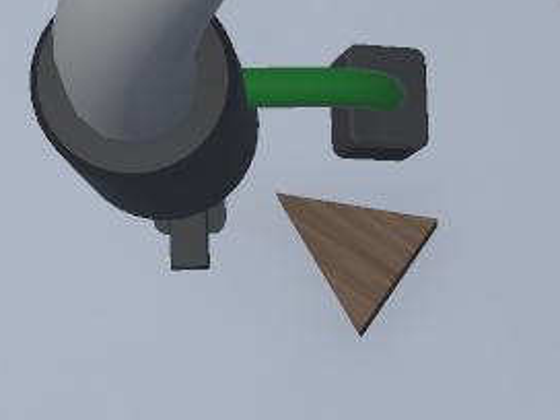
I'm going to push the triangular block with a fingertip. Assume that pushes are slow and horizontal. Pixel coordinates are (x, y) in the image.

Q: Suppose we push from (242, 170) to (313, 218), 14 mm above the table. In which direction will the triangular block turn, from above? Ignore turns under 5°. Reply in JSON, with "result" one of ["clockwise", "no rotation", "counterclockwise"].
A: {"result": "no rotation"}
